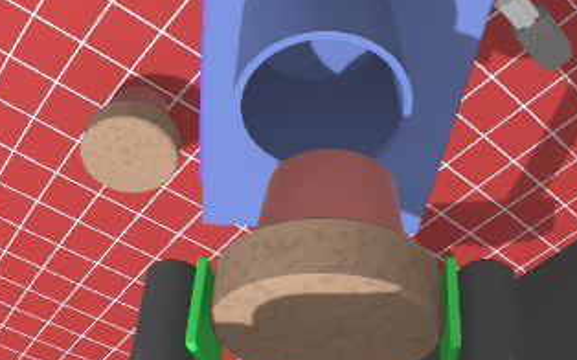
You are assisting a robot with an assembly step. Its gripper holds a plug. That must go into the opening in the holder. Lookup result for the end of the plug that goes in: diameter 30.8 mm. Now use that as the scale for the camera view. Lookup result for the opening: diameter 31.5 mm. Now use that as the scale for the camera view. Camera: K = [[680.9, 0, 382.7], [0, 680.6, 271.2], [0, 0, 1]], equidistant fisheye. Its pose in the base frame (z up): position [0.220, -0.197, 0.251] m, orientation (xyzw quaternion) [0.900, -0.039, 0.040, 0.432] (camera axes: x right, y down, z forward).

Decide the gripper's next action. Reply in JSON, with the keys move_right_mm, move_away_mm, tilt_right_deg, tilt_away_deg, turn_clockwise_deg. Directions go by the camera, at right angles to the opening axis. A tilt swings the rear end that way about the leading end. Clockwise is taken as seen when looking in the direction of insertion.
{"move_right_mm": -0.6, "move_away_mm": -19.1, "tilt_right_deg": 5, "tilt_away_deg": -8, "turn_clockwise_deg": 0}
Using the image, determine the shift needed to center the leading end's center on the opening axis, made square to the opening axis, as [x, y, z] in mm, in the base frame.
[0.1, 19.1, 0.0]
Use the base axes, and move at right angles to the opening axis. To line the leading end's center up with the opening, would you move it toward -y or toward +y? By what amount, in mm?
19.1 mm +y
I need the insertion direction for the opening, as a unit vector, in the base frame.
[0.00, 0.00, -1.00]
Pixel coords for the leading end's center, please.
(331, 190)
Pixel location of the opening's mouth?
(322, 108)
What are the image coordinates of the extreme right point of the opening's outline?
(404, 103)
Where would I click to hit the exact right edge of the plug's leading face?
(395, 190)
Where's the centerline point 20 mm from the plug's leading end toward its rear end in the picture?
(328, 273)
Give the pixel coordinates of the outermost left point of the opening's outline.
(241, 115)
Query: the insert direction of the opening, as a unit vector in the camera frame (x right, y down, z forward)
[-0.11, -0.77, 0.62]
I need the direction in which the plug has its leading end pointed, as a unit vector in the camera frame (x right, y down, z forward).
[-0.01, -0.86, 0.51]
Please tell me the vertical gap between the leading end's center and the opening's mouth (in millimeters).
3.3
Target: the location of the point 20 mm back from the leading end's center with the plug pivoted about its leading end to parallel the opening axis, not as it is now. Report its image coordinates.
(337, 264)
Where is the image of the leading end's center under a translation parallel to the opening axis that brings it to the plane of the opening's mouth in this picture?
(331, 179)
